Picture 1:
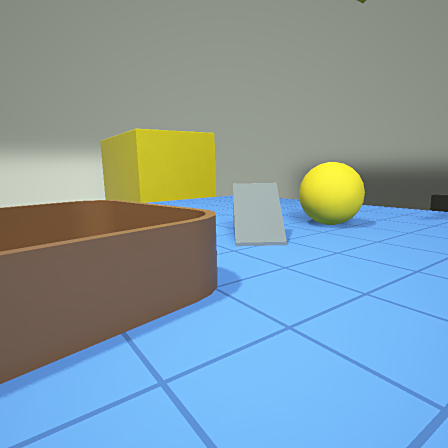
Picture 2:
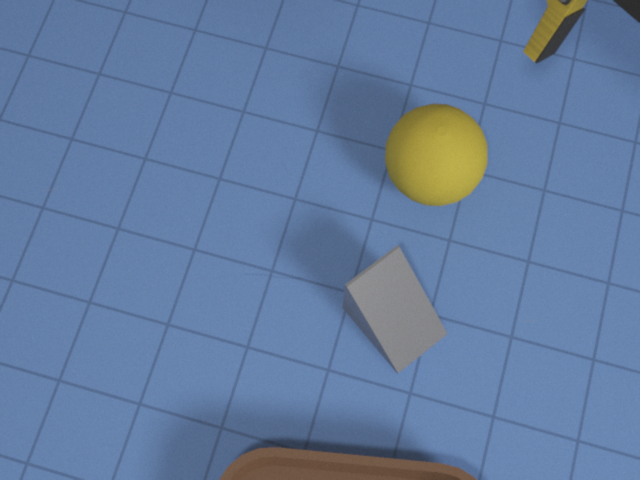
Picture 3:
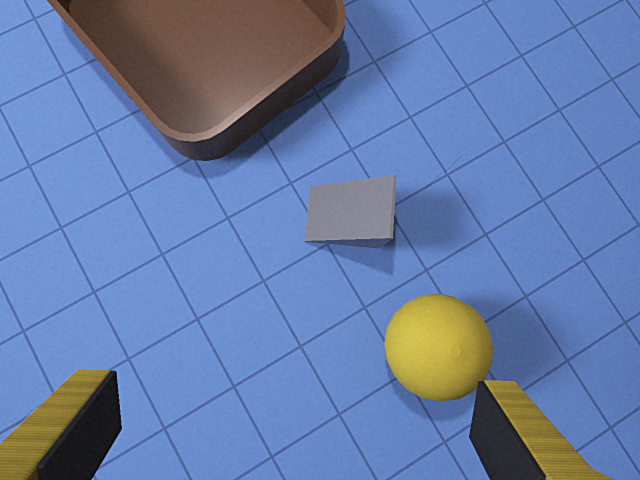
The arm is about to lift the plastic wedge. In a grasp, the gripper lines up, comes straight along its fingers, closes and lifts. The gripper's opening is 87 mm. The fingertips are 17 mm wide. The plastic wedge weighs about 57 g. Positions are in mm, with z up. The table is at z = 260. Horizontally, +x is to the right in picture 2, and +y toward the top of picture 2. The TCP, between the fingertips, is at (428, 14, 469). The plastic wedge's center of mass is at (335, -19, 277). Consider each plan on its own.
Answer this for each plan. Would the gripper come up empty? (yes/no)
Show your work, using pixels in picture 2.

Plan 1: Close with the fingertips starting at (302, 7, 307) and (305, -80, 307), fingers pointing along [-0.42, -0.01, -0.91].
Open fingertips: (338, 250) and (344, 388)
Their height above the table: 47 mm
Way in: clear.
The fingers overlap it by 6 mm from their tips.
They meet a corner or a slope.
That's too steep for friction to hold.
Answer: yes

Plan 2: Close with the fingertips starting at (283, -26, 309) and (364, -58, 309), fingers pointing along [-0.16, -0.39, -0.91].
Open fingertips: (307, 299) and (442, 351)
Their height above the table: 49 mm
Way in: clear.
Between the pads: nothing. They close 6 mm to the side of it.
Answer: yes
